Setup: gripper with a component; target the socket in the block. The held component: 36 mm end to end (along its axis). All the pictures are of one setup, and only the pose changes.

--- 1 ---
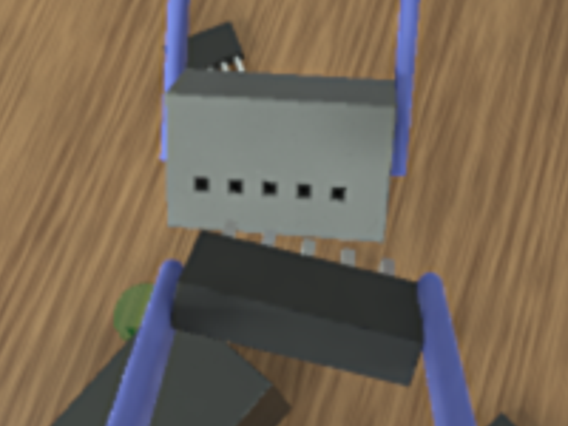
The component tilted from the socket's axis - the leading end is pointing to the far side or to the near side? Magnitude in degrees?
0°
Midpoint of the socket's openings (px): (269, 189)
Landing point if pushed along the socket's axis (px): (317, 192)
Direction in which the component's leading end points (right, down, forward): [0.12, -0.39, 0.91]

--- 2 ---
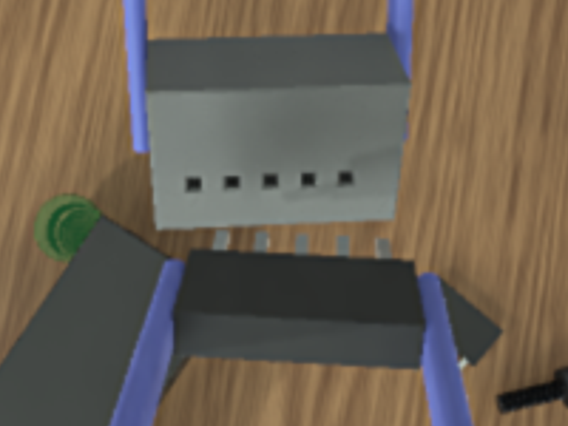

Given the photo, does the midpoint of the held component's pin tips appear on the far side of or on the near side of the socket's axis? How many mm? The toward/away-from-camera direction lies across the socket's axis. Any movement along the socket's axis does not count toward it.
Far side, 5.9 mm

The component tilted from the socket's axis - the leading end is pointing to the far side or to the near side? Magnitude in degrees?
Far side, 11°
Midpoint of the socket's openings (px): (271, 181)
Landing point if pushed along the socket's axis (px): (294, 200)
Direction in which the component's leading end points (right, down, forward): [0.07, -0.45, 0.89]

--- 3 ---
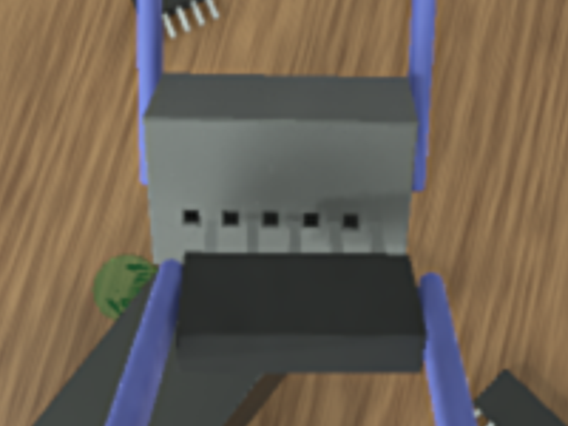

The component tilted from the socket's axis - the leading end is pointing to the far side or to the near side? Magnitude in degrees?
Near side, 6°
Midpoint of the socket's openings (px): (271, 220)
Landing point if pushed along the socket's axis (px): (293, 221)
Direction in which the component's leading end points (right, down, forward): [0.00, -0.59, 0.81]

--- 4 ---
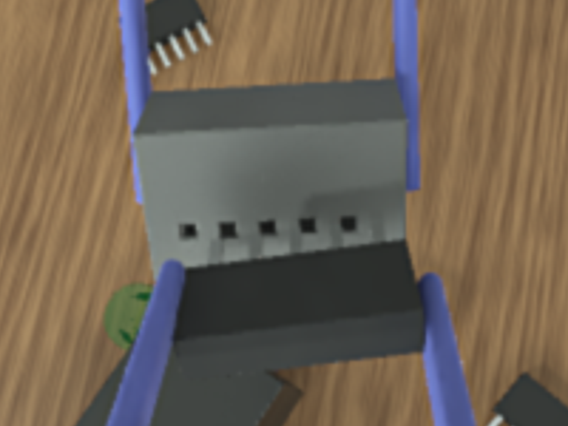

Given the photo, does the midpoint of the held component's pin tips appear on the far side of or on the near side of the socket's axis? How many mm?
Far side, 0.6 mm

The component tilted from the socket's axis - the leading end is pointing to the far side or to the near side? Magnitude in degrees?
Near side, 2°
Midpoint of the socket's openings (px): (268, 228)
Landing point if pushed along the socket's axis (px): (295, 232)
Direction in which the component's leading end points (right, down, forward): [0.02, -0.50, 0.86]

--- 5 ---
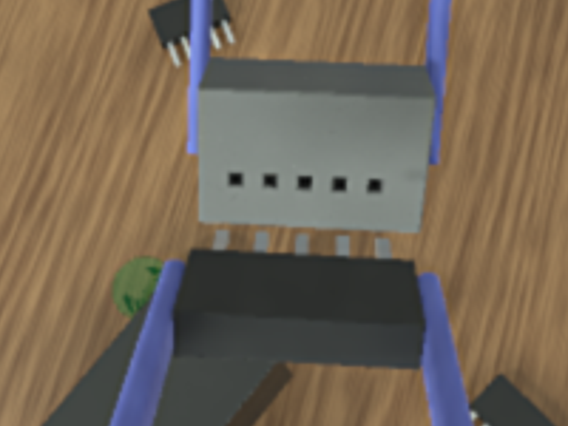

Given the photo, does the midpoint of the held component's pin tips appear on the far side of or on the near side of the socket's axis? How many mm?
0.0 mm

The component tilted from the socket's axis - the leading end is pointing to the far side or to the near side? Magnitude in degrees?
0°
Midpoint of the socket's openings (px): (305, 183)
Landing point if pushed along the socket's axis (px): (305, 183)
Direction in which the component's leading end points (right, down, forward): [0.07, -0.45, 0.89]
